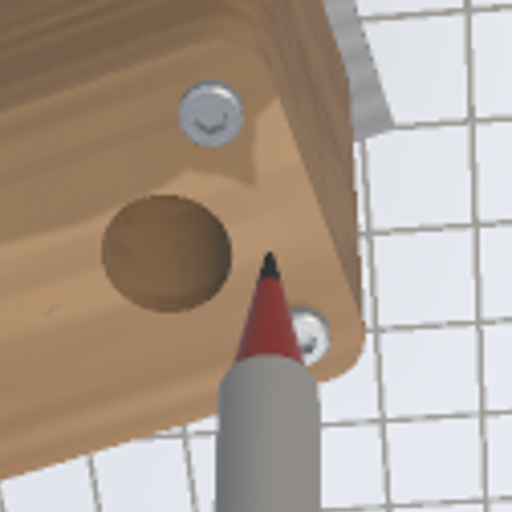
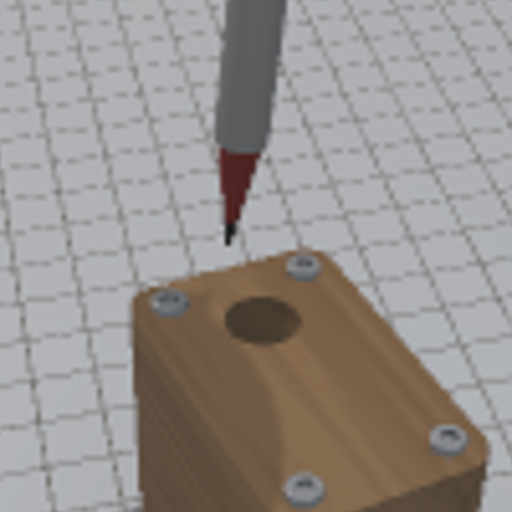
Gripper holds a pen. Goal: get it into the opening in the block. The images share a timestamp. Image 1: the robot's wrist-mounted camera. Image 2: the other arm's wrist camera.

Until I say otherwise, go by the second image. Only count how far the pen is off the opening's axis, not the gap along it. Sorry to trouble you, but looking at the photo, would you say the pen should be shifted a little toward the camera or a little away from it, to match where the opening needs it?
toward

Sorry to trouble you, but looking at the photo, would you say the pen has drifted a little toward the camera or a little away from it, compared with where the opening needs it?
away

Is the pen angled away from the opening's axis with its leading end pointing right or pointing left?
left

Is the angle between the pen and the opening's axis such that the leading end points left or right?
left

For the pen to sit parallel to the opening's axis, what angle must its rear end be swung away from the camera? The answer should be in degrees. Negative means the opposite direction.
0
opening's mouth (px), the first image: (166, 254)
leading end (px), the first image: (269, 256)
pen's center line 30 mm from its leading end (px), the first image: (268, 500)
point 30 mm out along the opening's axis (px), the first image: (153, 457)
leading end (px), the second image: (228, 244)
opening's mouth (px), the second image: (262, 320)
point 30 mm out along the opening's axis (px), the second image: (267, 145)
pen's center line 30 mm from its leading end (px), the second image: (249, 62)
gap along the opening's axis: 8 mm
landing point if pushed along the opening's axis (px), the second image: (228, 285)
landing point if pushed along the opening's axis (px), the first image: (269, 210)

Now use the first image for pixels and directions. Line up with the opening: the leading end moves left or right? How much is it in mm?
left, 9 mm

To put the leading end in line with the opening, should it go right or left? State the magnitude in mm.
left, 9 mm

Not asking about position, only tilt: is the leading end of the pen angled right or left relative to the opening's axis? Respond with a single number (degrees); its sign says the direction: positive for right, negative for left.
0
